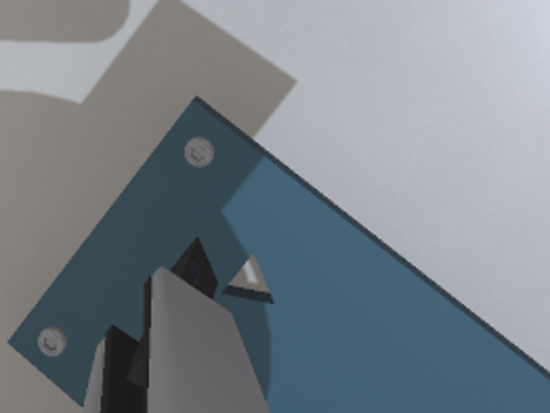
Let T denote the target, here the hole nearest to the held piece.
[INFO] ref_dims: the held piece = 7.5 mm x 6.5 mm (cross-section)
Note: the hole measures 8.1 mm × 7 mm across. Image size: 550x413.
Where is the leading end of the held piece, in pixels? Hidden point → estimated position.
(194, 262)
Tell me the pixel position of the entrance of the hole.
(249, 283)
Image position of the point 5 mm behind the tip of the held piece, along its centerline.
(189, 278)
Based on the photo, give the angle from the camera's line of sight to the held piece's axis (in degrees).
26
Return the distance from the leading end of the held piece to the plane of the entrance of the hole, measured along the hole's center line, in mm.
4.3
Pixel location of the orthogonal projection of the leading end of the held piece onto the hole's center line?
(246, 294)
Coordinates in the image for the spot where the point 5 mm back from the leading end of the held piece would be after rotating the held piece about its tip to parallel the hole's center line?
(189, 274)
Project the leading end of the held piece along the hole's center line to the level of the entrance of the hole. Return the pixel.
(199, 253)
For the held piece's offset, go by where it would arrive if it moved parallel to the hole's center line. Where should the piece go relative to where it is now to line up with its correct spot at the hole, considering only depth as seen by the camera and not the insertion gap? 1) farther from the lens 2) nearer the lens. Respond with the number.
1
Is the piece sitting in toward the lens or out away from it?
in
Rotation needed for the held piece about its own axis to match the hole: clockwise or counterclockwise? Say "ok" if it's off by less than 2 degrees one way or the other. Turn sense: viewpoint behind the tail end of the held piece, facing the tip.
ok
